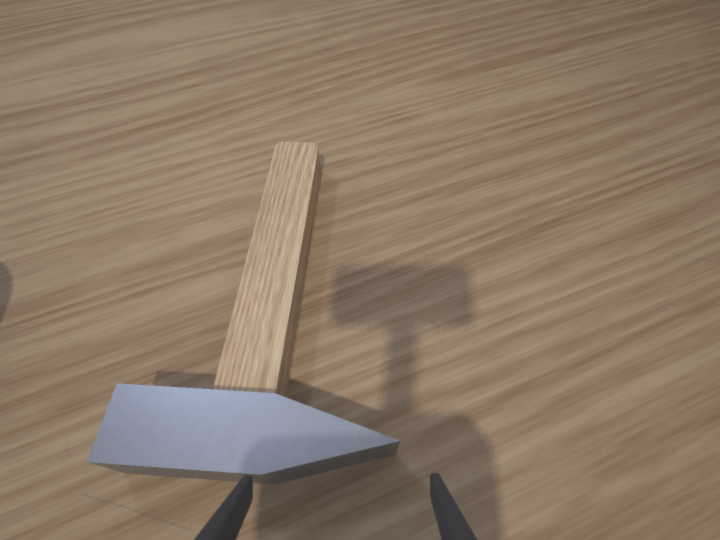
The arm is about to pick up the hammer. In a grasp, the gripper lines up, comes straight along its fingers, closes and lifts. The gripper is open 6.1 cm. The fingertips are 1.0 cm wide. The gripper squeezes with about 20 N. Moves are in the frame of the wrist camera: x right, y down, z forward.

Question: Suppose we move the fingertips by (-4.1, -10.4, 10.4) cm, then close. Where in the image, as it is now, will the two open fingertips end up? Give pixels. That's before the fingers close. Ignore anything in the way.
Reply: (228, 221) and (331, 219)

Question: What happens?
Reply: It swings in the fingers, since they grip too far from its center of mass.
